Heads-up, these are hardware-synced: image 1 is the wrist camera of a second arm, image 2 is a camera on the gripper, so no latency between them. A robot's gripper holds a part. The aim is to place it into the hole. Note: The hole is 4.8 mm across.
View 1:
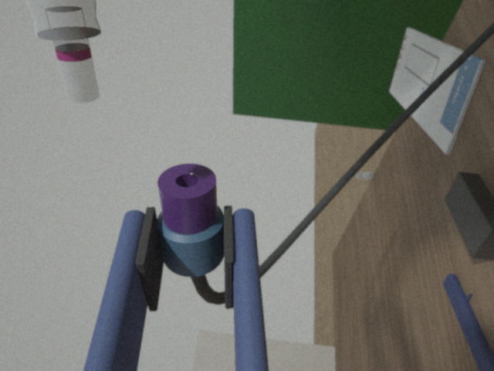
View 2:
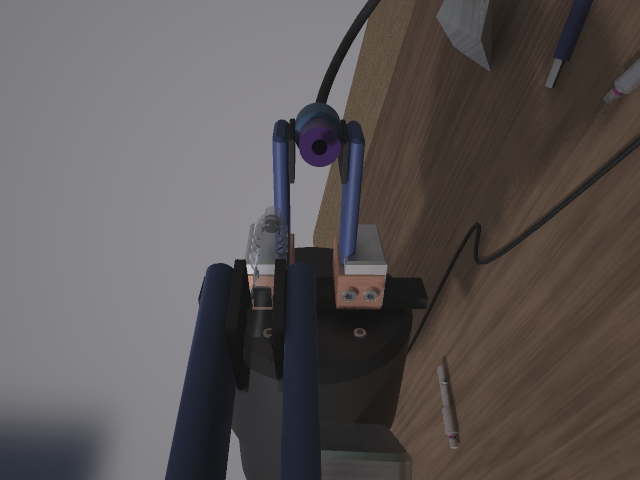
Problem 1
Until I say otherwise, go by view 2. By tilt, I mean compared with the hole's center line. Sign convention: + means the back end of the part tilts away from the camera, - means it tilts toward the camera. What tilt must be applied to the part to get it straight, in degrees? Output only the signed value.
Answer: +3
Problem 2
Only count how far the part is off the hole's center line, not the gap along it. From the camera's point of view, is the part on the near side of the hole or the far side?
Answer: The far side.
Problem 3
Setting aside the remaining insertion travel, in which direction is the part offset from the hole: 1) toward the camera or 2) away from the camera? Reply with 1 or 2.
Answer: 2
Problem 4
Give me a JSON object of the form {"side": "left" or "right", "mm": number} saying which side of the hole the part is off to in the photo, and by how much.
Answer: {"side": "left", "mm": 12.7}
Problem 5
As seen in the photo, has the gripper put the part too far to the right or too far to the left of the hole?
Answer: It has put it too far to the left.
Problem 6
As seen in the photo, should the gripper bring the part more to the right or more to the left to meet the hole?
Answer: It should bring it more to the right.
